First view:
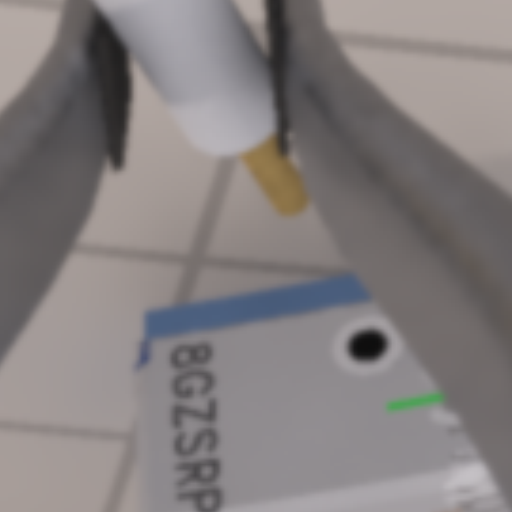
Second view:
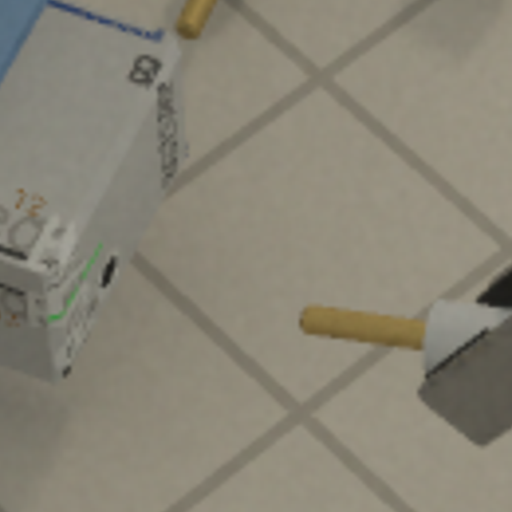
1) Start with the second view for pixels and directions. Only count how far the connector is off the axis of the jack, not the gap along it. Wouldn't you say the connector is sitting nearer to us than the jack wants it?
No
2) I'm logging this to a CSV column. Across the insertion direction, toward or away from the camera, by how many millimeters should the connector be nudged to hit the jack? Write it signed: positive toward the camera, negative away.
1.3
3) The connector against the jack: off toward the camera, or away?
away
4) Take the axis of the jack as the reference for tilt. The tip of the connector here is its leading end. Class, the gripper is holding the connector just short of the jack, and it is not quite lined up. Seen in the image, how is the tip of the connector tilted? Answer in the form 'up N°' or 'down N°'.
down 10.8°
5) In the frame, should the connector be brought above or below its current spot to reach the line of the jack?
Below
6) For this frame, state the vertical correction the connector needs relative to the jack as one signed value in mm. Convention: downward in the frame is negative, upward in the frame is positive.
-2.9 mm
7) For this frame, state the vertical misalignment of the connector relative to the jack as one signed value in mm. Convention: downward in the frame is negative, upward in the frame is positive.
+2.9 mm
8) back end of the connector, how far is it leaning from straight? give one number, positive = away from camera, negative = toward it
-3.3°
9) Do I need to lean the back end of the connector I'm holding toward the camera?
No.
